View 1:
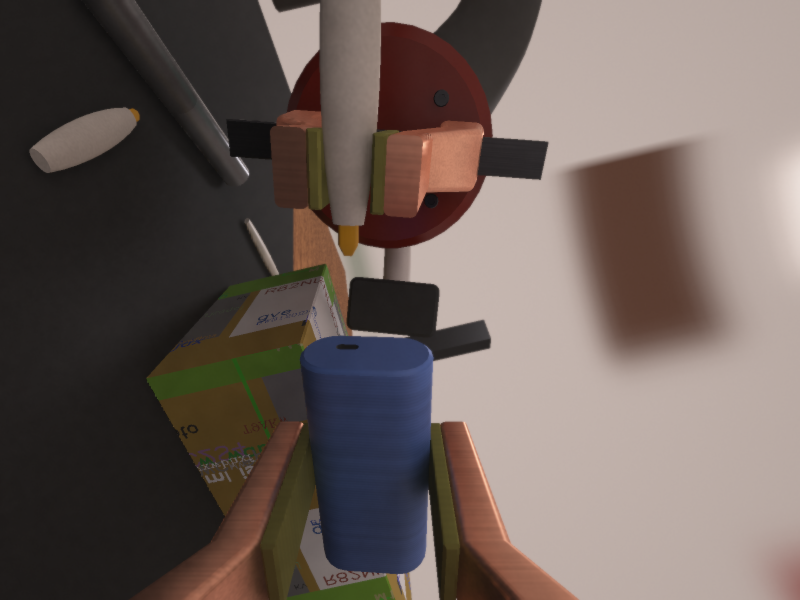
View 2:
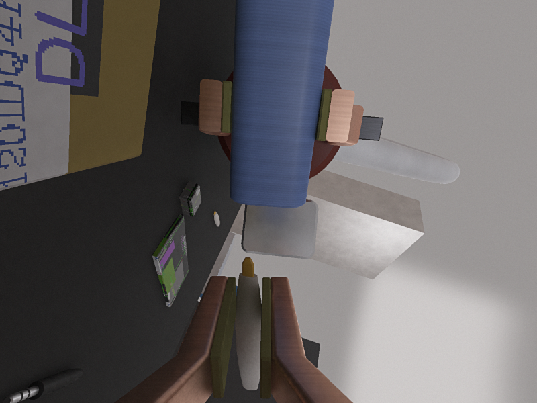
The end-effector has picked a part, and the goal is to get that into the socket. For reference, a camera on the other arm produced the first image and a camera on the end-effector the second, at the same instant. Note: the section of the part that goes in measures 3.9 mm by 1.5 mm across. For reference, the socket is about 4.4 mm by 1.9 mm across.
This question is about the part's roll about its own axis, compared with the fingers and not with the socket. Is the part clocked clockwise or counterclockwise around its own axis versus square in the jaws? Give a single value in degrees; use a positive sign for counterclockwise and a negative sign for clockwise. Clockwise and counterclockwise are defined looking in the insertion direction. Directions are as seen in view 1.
12
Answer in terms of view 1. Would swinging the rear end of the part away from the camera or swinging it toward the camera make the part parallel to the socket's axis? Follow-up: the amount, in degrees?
1° away
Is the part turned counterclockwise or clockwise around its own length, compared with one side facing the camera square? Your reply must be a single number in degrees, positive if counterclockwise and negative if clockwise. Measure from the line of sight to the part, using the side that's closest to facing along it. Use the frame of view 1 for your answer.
1
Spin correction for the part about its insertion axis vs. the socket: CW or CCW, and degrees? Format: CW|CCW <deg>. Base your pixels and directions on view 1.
CW 12
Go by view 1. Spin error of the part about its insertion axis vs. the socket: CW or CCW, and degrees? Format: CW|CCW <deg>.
CCW 12
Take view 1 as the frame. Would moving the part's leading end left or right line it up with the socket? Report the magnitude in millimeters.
1.3 mm left
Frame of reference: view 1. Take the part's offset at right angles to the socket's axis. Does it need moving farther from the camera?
No.
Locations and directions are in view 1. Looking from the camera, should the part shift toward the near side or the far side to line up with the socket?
Near side
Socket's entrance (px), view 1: [347, 346]
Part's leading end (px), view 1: [348, 255]
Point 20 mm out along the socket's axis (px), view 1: [340, 244]
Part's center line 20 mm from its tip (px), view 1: [349, 147]
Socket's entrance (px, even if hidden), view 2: [255, 200]
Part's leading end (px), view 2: [247, 257]
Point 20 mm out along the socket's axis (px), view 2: [251, 254]
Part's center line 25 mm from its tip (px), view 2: [249, 321]
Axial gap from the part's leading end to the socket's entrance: 14.8 mm
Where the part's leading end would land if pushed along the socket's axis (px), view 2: [250, 212]
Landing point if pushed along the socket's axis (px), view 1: [352, 322]
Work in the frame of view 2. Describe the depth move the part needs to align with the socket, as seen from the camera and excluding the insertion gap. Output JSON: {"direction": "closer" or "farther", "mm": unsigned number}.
{"direction": "farther", "mm": 10.3}
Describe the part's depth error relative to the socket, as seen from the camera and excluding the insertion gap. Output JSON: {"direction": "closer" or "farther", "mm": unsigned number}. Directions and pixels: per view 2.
{"direction": "closer", "mm": 10.3}
